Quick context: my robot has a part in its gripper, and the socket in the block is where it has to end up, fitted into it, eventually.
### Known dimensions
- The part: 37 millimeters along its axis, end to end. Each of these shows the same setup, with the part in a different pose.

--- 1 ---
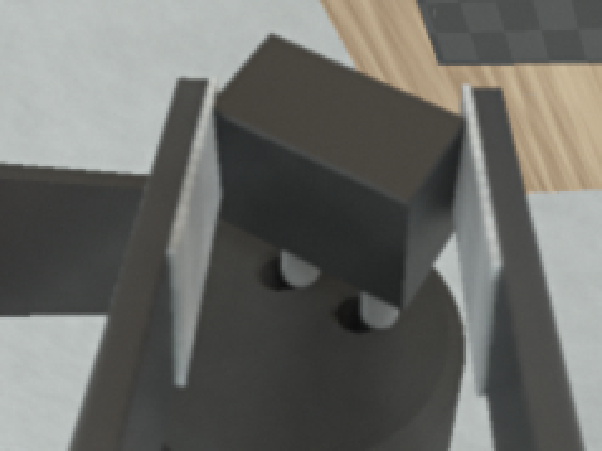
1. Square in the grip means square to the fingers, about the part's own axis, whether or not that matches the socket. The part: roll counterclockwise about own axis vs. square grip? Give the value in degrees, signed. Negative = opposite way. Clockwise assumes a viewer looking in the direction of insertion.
-29.7
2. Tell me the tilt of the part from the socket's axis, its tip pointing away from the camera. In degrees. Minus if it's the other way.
5.7
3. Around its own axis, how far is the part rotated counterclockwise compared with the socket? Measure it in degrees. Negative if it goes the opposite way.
1.4
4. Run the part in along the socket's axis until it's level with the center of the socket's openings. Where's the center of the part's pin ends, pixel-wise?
(339, 293)
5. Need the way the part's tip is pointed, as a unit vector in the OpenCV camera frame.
[0.03, 0.62, 0.78]

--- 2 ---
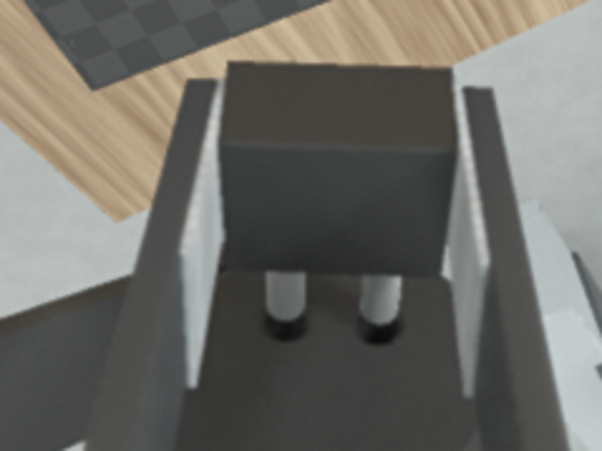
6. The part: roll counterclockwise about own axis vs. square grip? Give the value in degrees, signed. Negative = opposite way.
0.0
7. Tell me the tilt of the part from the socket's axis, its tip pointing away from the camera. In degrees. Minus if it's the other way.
0.0
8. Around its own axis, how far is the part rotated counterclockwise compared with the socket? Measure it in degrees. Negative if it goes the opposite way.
0.0
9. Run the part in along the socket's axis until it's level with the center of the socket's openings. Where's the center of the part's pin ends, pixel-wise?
(331, 322)
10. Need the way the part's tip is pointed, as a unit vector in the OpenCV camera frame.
[0.00, 0.70, 0.72]

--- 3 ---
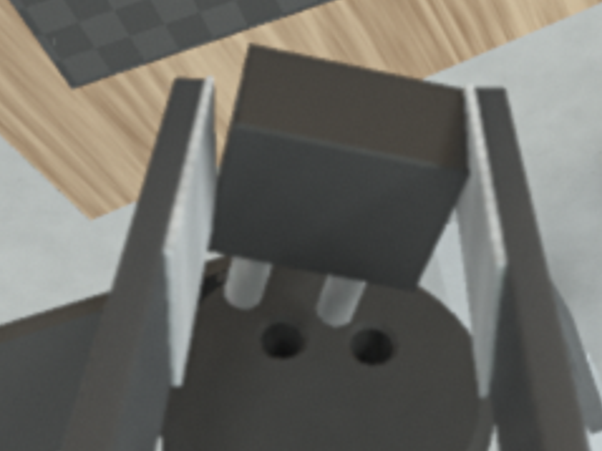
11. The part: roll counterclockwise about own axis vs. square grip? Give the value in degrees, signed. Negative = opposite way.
-2.0
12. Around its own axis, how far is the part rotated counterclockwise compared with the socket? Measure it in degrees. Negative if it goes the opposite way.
-1.8
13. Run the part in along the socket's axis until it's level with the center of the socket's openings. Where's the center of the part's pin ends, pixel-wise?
(286, 336)
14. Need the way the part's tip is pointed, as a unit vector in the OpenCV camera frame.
[-0.21, 0.67, 0.71]

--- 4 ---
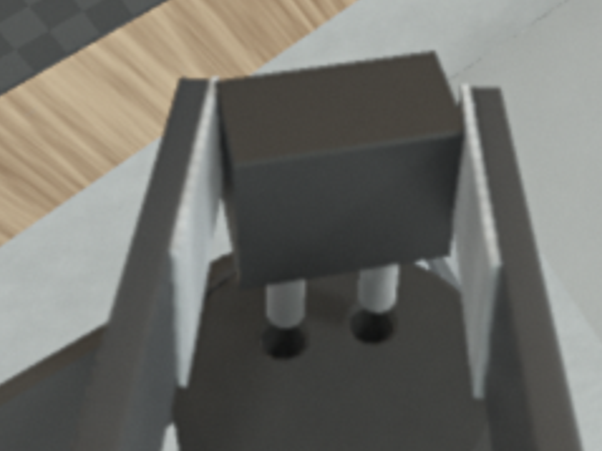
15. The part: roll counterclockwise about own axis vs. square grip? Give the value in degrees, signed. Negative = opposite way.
14.0
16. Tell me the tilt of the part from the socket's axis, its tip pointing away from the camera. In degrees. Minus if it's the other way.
0.0
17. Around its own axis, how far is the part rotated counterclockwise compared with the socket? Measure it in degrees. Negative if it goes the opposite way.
0.0
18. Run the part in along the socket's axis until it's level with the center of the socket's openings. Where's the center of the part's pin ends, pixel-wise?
(330, 330)
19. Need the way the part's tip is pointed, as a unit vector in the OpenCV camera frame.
[-0.01, 0.69, 0.73]

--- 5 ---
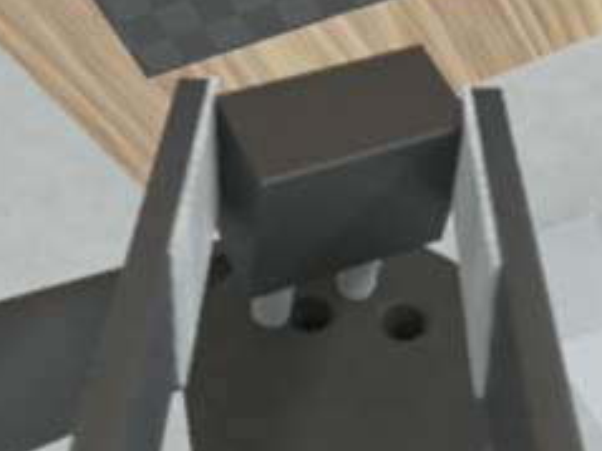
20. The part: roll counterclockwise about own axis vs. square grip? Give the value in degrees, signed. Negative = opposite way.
25.9
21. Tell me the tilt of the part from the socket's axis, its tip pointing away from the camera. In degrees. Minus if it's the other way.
2.9
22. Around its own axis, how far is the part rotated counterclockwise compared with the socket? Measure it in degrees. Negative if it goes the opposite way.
30.2
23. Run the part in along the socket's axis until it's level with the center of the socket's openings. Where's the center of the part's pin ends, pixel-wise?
(313, 303)
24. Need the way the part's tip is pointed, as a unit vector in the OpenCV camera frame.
[-0.09, 0.65, 0.75]

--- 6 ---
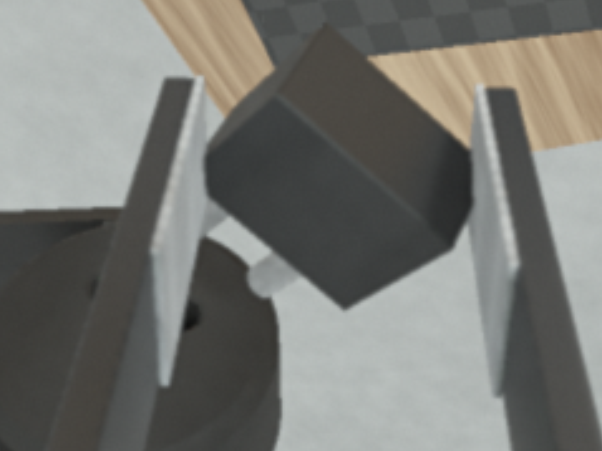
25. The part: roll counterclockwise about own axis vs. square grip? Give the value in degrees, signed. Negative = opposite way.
-26.1
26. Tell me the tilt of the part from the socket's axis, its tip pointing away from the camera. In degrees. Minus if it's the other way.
19.9
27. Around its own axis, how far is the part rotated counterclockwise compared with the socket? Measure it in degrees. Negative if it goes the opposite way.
-0.3
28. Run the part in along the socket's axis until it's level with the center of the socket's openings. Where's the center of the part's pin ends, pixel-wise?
(234, 337)
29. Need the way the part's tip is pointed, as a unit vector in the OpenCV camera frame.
[-0.52, 0.42, 0.74]

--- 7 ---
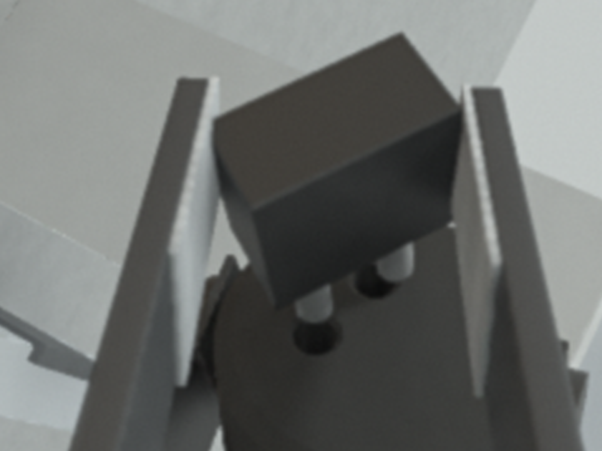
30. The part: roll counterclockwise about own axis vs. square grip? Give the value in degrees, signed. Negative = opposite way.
29.3
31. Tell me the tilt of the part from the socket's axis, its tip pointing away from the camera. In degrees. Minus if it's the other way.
7.6
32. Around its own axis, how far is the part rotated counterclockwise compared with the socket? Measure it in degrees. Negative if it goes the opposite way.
-21.9
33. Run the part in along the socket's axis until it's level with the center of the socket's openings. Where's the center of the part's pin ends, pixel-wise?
(354, 295)
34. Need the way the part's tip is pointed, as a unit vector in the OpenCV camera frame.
[0.11, 0.60, 0.79]

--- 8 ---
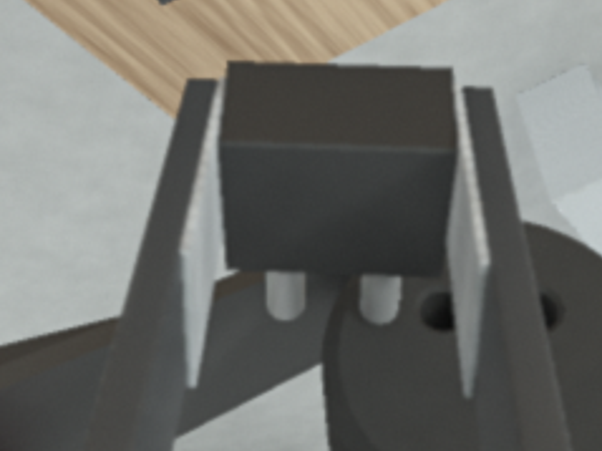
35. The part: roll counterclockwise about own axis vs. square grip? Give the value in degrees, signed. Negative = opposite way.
0.0
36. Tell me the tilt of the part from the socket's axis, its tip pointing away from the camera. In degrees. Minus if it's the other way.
-6.8
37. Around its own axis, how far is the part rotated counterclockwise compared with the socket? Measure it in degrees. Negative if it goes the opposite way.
-0.5
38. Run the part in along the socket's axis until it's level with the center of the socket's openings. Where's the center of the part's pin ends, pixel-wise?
(332, 311)
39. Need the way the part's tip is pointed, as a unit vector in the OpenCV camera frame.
[0.00, 0.70, 0.72]
